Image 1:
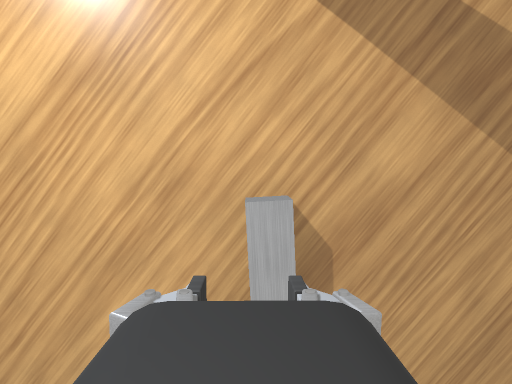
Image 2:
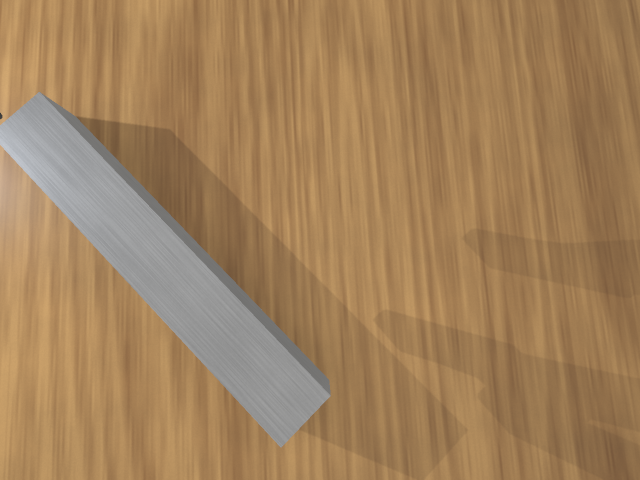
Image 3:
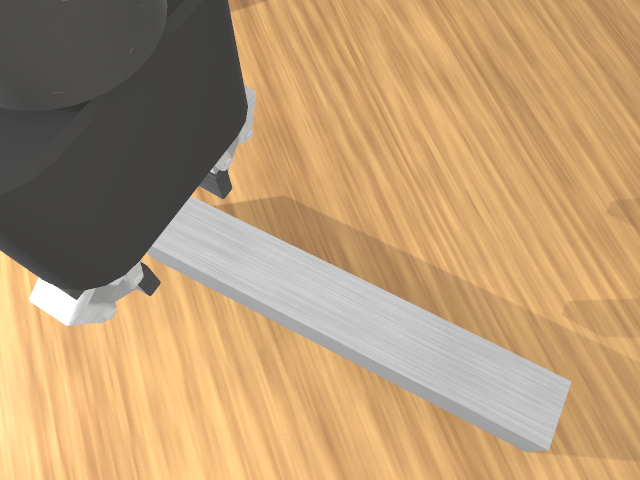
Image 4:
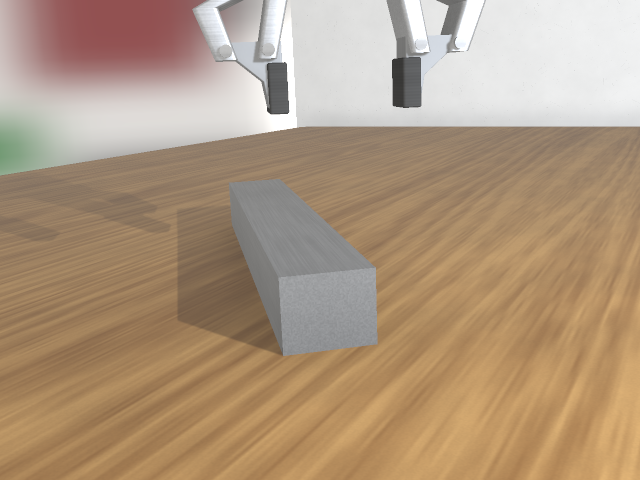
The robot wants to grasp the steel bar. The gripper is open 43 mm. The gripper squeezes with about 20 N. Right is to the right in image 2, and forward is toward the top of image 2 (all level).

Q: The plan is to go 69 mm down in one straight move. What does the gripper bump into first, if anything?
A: The steel bar
